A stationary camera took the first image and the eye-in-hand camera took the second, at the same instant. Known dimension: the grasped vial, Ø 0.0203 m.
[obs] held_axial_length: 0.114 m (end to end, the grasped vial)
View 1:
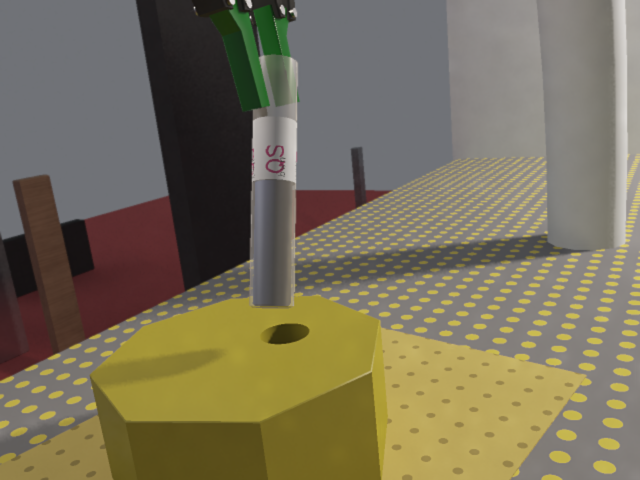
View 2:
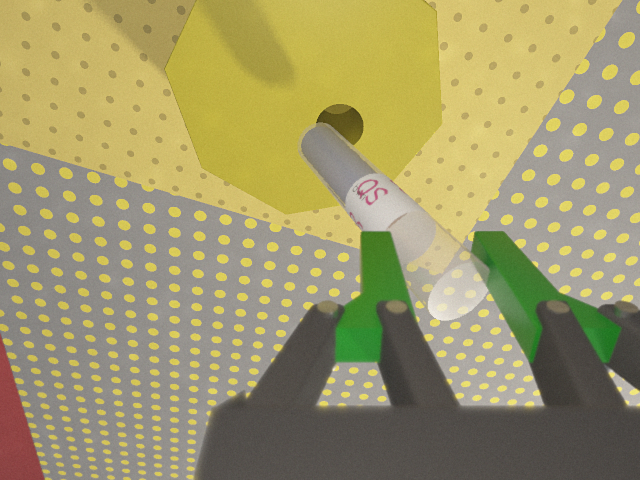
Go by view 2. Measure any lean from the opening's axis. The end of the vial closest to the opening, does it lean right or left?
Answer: It leans left.
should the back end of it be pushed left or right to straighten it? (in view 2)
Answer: left
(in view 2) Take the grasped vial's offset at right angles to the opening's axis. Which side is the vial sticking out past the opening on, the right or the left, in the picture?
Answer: left
